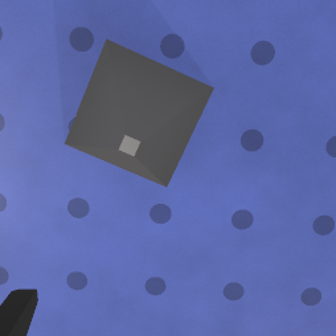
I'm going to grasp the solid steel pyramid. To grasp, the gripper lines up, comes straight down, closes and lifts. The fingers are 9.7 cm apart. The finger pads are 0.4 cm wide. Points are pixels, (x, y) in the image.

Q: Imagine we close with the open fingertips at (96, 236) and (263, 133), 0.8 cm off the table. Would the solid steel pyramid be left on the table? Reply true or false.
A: true
